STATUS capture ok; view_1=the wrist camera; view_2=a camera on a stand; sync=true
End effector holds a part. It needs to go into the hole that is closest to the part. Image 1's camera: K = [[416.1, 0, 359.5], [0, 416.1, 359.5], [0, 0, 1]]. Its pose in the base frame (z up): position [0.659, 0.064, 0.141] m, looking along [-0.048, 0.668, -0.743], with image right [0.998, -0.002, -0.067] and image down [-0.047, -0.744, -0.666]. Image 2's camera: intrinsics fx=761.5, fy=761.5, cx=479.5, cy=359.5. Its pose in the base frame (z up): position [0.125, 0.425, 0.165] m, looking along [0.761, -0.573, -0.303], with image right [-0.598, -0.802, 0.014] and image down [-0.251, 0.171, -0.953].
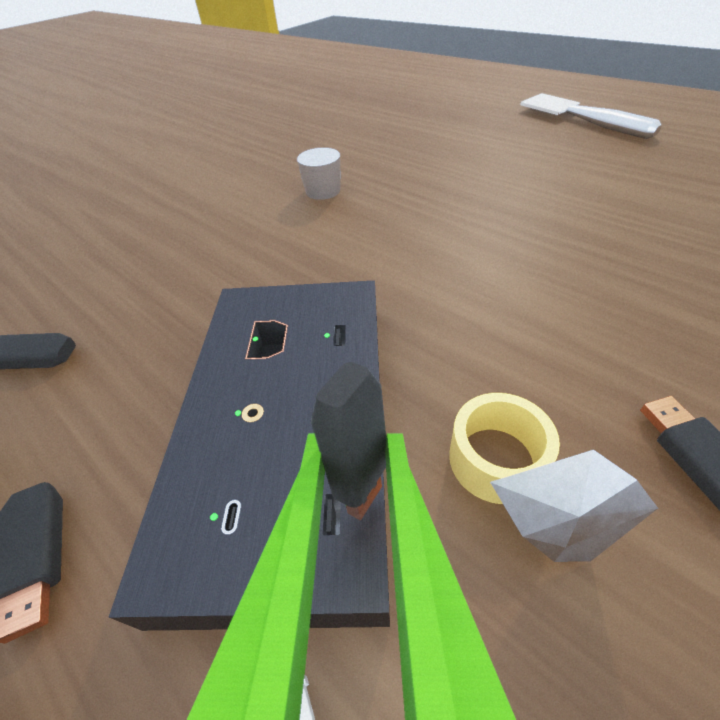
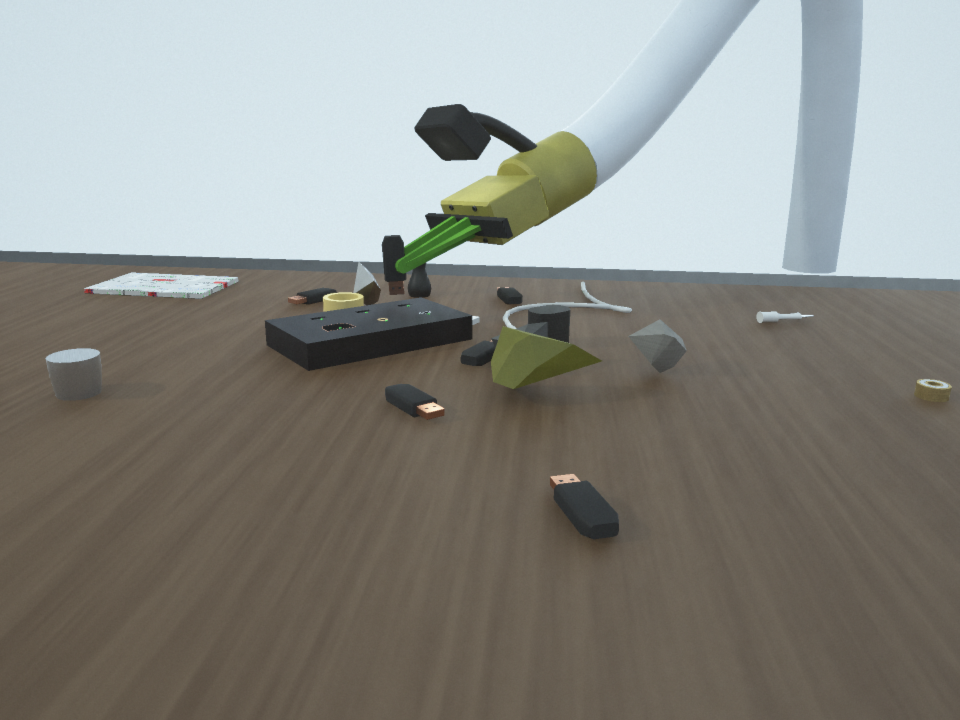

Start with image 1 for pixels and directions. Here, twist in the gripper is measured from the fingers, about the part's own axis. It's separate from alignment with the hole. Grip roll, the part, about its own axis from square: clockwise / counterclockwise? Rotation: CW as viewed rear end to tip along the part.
Clockwise
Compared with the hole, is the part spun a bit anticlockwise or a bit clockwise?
clockwise
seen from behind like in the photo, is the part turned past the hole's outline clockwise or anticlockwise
clockwise
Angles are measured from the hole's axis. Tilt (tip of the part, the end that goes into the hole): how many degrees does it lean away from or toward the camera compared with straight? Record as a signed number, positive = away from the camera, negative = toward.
-6°
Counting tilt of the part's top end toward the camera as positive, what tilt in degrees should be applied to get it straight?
6°
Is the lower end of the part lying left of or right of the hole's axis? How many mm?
Right, 10.3 mm
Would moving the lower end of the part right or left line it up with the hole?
Left
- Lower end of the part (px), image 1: [365, 499]
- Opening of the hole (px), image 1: [331, 513]
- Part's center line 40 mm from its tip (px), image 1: [348, 408]
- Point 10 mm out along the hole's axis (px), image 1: [327, 499]
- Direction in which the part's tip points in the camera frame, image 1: [0.10, 0.73, 0.68]
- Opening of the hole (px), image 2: [404, 305]
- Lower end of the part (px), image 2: [397, 294]
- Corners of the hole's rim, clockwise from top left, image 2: [396, 305], [409, 303], [412, 304], [399, 306]
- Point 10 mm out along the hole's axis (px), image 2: [404, 292]
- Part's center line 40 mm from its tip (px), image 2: [392, 246]
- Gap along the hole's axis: 7.3 mm
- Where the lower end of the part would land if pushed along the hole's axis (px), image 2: [397, 302]
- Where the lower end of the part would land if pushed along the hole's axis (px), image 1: [366, 509]
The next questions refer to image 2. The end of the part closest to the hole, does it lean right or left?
It leans right.
